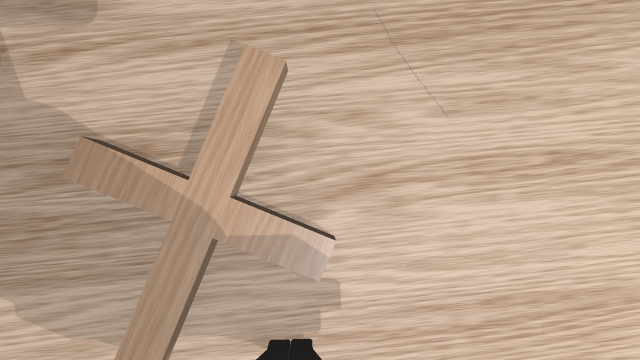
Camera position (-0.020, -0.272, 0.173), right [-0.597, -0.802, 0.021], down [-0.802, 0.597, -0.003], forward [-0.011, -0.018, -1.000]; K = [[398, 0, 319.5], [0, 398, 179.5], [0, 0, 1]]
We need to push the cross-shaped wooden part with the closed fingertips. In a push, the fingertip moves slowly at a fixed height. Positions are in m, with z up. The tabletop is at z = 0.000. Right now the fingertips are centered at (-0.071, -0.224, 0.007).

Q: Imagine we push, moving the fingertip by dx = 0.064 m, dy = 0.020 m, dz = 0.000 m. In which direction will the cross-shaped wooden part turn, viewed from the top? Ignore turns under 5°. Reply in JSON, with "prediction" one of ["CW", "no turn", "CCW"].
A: {"prediction": "CW"}

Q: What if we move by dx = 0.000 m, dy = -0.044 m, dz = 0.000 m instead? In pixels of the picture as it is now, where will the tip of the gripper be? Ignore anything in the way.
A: (374, 286)
